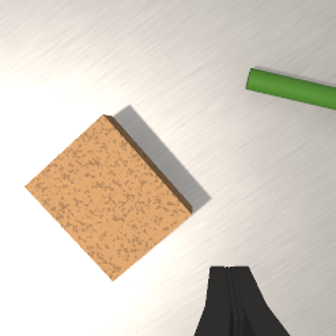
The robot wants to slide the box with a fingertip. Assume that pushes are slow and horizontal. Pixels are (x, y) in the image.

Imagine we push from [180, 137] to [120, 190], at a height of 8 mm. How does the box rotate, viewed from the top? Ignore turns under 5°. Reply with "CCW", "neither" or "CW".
neither
